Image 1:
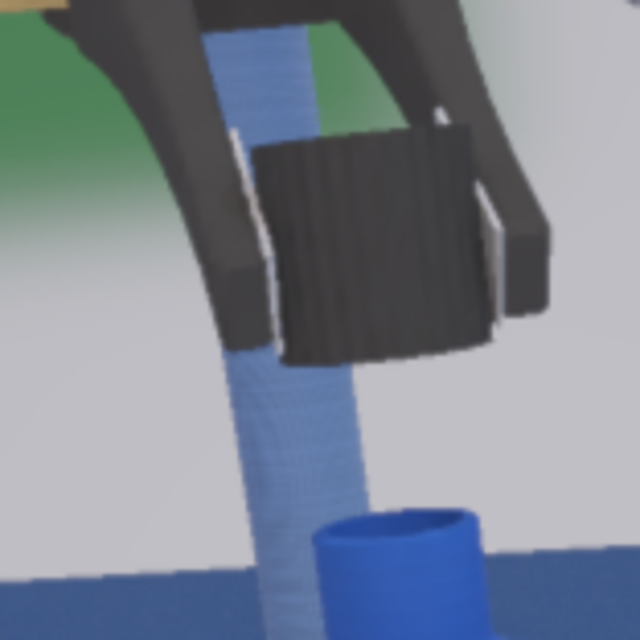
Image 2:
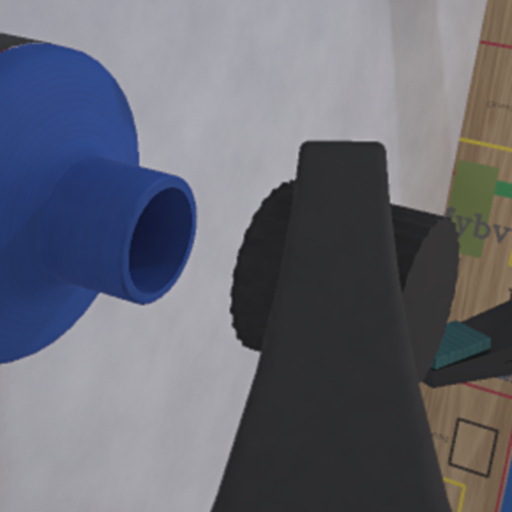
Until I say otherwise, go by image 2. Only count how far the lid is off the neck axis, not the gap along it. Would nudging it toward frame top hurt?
Yes
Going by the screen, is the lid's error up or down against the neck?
The error is up on the screen.
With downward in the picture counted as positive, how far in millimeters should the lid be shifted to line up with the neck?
+1.1 mm
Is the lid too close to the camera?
Yes.
